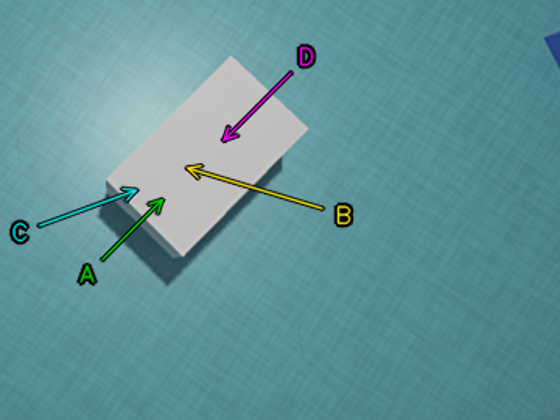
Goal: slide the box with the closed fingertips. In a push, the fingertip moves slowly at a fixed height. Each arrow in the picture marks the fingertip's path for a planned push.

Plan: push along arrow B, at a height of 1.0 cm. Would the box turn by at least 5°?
No.
